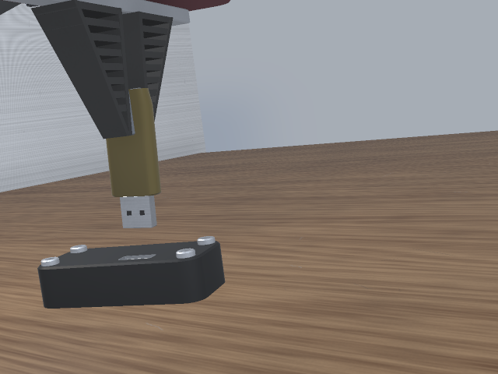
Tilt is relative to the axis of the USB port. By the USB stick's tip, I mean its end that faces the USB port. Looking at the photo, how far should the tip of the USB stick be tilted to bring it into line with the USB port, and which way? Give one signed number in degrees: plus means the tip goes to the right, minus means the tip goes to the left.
2°
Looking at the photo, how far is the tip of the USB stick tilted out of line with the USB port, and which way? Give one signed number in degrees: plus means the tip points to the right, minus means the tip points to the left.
-2°
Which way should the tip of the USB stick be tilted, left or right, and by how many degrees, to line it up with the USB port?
Right, 2 degrees
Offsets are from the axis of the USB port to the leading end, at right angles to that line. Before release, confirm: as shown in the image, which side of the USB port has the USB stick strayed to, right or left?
Right
